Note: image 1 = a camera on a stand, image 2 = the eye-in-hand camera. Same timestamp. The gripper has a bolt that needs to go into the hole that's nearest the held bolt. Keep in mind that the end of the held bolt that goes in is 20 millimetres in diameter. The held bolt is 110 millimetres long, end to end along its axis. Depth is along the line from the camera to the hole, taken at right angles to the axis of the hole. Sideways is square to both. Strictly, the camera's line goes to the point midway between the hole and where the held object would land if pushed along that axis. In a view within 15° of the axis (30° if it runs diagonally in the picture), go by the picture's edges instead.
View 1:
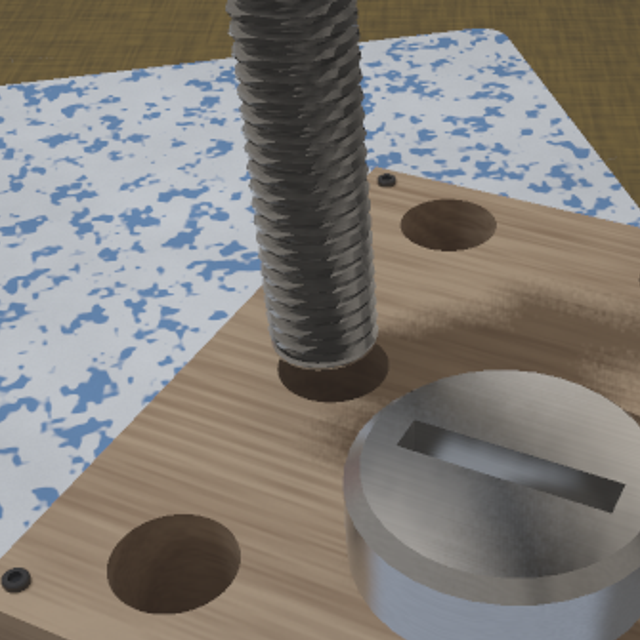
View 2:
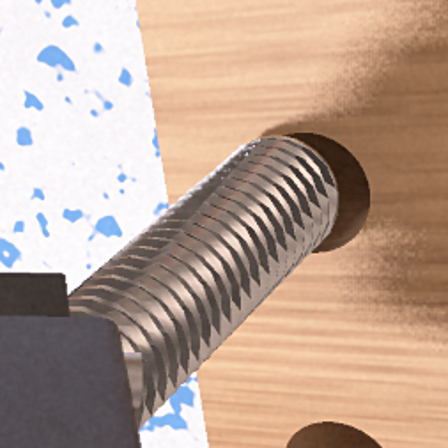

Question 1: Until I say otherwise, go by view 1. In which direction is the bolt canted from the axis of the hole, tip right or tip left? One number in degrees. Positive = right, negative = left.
1
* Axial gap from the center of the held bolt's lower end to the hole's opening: 4 mm
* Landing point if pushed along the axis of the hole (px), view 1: (325, 356)
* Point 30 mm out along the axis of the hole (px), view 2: (233, 274)
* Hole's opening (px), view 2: (307, 194)
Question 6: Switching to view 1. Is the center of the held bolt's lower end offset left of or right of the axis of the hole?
Left
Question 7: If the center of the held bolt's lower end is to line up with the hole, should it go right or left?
Right
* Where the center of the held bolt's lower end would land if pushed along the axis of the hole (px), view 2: (291, 183)
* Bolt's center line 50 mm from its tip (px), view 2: (133, 332)
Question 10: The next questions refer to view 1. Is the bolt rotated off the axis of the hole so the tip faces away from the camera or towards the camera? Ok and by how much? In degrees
Towards, 2 deg
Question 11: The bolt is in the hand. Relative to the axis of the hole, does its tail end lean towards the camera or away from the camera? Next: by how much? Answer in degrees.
Away, 2 deg
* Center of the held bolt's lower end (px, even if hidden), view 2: (282, 192)
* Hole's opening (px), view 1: (333, 366)
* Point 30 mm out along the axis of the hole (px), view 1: (324, 224)
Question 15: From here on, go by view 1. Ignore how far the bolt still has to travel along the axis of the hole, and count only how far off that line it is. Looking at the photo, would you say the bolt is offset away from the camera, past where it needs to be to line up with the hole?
Yes
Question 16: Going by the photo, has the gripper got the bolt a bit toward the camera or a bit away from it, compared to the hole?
A bit away from the camera, 3 mm.
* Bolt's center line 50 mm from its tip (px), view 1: (299, 77)
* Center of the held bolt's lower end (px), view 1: (324, 340)
